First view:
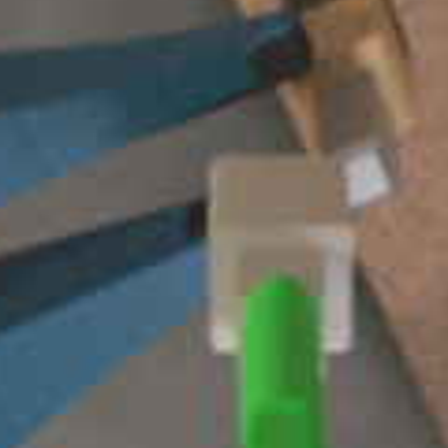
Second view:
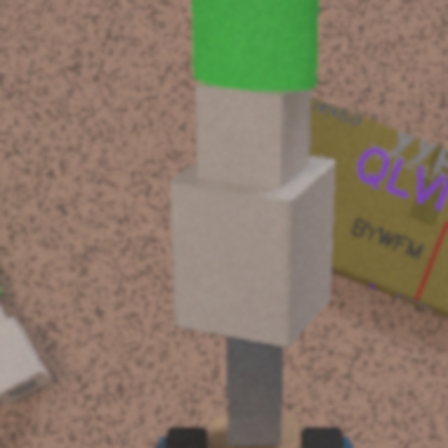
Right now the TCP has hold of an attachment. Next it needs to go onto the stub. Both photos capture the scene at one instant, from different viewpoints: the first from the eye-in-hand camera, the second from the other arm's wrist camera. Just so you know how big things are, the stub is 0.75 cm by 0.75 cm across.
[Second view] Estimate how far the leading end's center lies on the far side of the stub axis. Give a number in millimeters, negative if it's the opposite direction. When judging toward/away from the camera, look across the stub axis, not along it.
-10.0
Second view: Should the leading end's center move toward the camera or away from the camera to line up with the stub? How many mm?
away, 10.0 mm
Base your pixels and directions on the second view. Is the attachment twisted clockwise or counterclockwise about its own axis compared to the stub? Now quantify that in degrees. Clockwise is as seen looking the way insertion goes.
clockwise, 23°
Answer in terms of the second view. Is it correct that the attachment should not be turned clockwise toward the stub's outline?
Yes
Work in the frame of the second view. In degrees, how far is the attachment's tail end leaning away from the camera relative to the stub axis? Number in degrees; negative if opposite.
0
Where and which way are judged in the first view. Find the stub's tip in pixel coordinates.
(360, 180)
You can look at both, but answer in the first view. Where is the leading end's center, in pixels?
(279, 216)
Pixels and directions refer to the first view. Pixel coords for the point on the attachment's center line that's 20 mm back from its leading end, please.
(280, 300)
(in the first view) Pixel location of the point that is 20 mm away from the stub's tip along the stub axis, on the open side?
(368, 262)
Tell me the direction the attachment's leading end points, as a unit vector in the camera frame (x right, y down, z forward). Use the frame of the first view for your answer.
[0.00, -0.63, 0.78]
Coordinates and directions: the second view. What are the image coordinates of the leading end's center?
(254, 312)
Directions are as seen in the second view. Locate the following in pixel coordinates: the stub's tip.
(254, 287)
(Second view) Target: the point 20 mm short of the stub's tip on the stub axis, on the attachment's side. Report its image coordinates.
(254, 134)
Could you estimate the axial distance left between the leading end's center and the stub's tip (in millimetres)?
1.1 mm
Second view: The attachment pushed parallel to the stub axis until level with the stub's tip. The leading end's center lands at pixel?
(254, 321)
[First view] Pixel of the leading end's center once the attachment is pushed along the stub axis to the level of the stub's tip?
(279, 212)
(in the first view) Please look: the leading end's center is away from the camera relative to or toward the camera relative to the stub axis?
away
